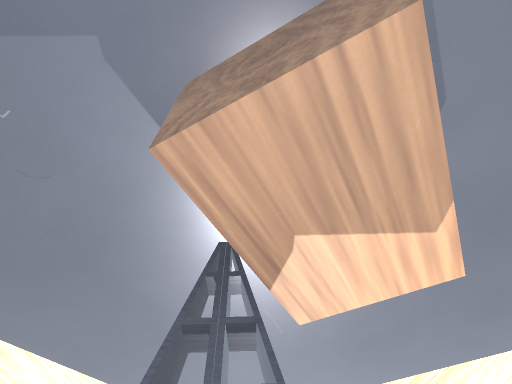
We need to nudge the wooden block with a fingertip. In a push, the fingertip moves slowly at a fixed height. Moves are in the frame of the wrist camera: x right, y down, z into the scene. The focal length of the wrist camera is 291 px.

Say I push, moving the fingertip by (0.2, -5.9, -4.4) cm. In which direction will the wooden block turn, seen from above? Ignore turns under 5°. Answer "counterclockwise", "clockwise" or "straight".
clockwise

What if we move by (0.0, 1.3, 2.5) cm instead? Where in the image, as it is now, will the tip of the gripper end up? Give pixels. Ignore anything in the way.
(231, 263)

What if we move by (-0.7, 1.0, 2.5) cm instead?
(217, 258)

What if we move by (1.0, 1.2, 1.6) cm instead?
(251, 266)

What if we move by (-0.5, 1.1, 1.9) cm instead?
(219, 262)

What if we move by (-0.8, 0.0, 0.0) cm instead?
(207, 246)

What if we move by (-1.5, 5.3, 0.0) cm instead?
(191, 372)
